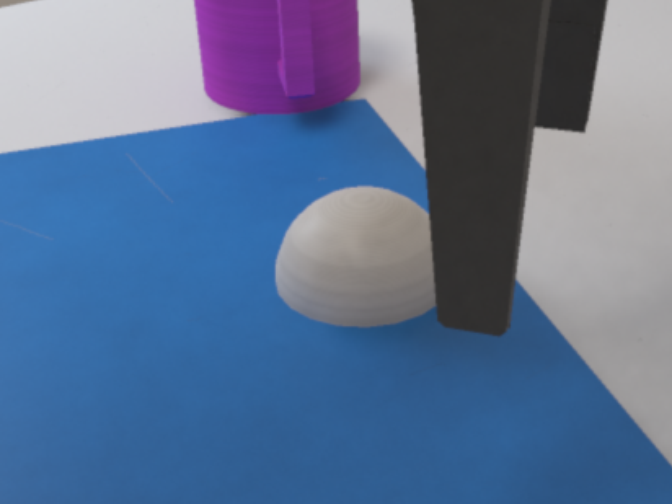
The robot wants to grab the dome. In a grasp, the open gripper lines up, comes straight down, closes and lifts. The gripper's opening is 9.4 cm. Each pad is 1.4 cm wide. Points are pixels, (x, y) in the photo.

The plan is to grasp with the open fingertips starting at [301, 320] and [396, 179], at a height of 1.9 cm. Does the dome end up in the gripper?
No
